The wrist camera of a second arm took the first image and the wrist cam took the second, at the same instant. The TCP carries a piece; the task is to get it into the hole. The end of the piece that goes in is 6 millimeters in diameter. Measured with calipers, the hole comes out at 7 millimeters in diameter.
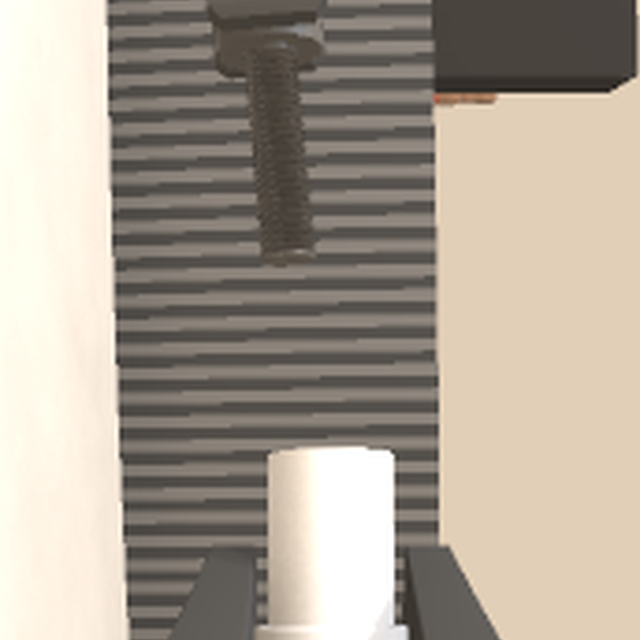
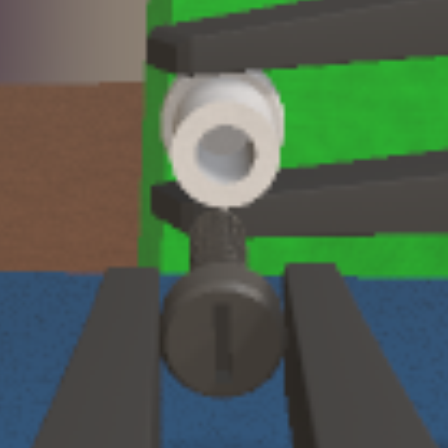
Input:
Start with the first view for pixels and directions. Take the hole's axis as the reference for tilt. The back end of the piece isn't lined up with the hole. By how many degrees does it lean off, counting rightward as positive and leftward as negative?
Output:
-5°
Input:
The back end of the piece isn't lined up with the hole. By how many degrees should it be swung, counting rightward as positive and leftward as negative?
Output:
+5°
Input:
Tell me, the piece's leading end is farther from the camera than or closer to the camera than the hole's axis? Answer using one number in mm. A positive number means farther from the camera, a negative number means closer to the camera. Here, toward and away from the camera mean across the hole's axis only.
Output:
1.3
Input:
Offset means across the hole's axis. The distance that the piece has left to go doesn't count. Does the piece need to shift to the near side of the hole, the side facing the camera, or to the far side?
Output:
near
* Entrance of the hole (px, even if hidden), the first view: (330, 454)
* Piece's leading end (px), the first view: (289, 261)
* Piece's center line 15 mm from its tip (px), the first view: (276, 125)
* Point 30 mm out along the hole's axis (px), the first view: (330, 170)
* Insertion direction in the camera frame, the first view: [0.00, 1.00, -0.08]
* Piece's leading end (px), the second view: (216, 235)
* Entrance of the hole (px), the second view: (225, 154)
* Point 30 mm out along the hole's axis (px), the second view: (230, 216)
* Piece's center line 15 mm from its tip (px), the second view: (219, 287)
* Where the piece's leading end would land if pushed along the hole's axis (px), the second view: (214, 191)
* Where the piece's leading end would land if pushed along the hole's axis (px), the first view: (288, 455)
